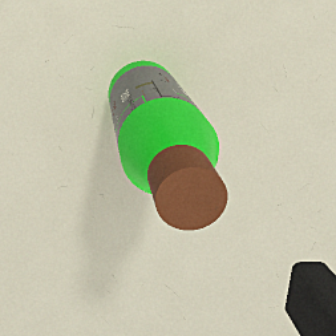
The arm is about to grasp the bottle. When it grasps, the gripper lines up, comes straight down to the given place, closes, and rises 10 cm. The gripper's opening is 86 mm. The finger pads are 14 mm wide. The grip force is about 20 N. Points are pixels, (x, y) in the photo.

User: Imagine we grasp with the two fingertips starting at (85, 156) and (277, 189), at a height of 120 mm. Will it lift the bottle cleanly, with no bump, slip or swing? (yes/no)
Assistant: yes
